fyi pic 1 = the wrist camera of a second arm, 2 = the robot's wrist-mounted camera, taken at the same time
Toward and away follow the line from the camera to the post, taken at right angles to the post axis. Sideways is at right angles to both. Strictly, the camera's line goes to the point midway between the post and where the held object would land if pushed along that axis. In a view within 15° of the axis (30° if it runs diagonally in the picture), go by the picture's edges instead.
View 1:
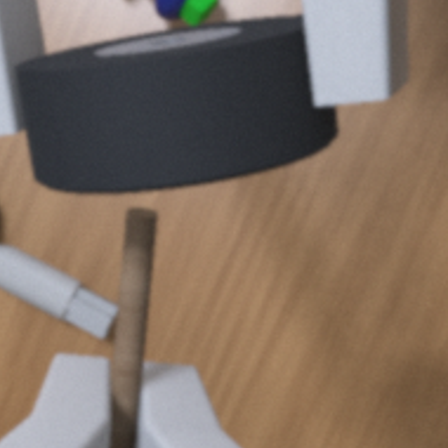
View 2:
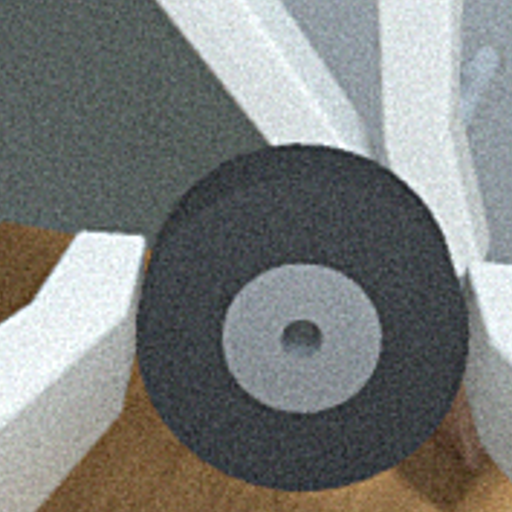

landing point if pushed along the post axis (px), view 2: (317, 264)
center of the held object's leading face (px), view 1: (184, 157)
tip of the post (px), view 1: (142, 212)
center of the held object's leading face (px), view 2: (300, 289)
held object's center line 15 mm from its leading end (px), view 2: (301, 338)
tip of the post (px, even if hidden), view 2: (360, 290)
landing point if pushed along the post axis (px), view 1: (177, 226)
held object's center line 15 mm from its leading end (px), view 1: (167, 41)
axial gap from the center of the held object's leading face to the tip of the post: 9.5 mm
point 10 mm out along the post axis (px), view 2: (344, 319)
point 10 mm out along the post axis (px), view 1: (148, 141)
